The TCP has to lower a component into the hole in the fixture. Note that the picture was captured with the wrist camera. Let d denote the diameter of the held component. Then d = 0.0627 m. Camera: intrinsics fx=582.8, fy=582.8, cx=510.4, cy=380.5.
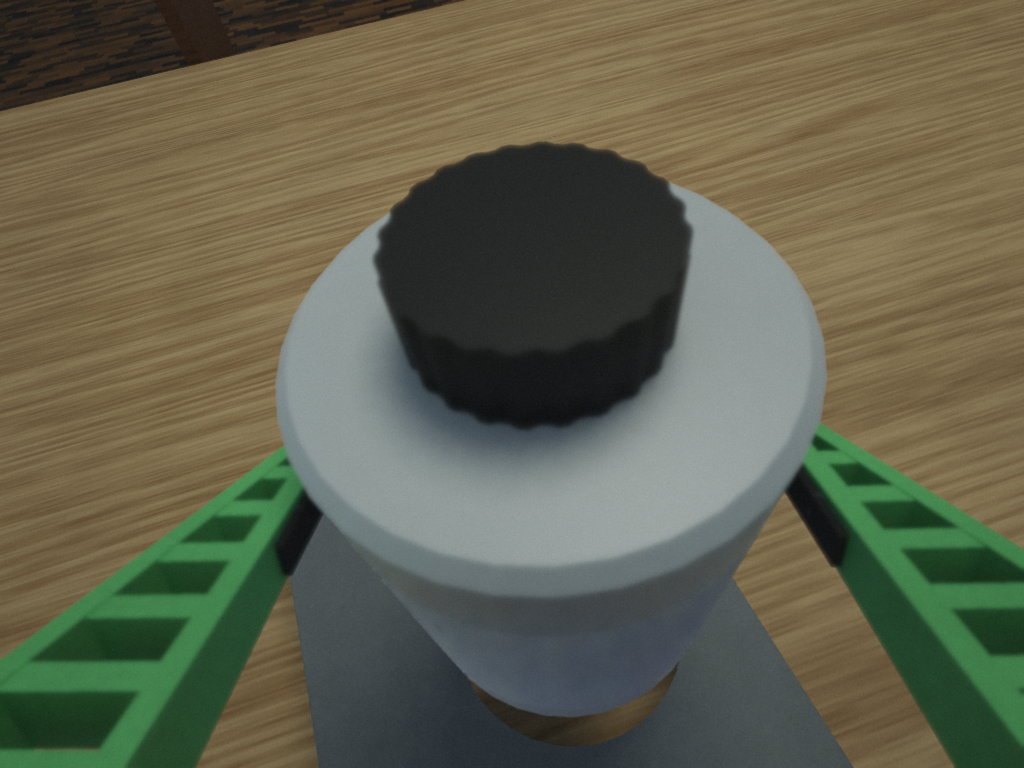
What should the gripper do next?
It's lined up and straight, so slide it straight in.
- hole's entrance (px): (566, 613)
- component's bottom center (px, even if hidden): (561, 560)
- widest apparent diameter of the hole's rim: 239 px
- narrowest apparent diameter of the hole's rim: 226 px
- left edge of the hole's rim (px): (454, 621)
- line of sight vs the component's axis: 19 deg
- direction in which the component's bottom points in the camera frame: [0.10, 0.59, 0.80]
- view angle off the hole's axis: 15 deg
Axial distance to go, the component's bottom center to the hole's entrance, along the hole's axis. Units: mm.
Hard to tell when looking along the axis: roughly 31 to 50 mm. A look from the side would settle it.
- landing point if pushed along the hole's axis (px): (566, 612)
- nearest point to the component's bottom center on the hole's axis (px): (561, 561)
